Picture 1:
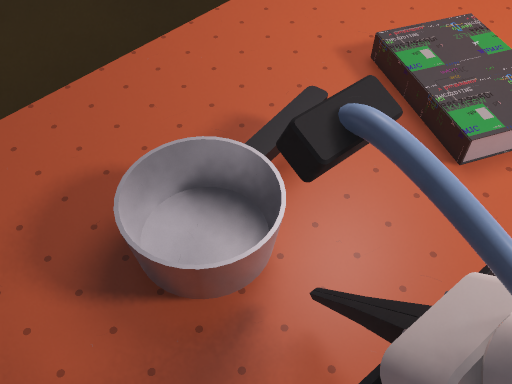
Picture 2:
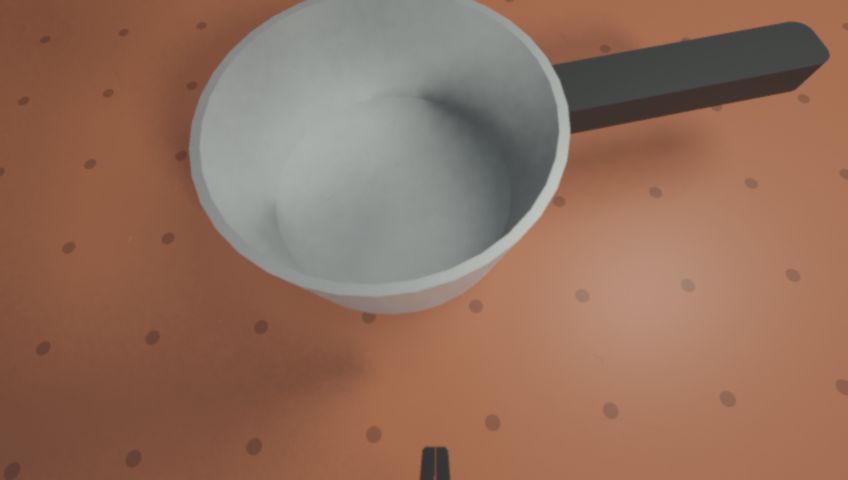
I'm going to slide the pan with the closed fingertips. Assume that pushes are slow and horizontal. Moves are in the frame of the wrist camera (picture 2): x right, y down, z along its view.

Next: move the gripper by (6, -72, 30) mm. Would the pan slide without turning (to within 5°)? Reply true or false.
false

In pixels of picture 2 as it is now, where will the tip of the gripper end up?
(450, 215)
